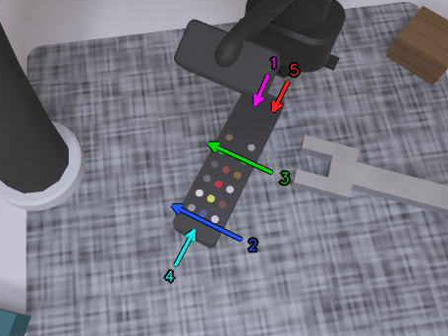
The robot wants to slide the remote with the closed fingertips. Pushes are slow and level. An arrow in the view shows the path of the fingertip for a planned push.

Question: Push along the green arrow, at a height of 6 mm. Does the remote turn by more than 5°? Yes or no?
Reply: Yes
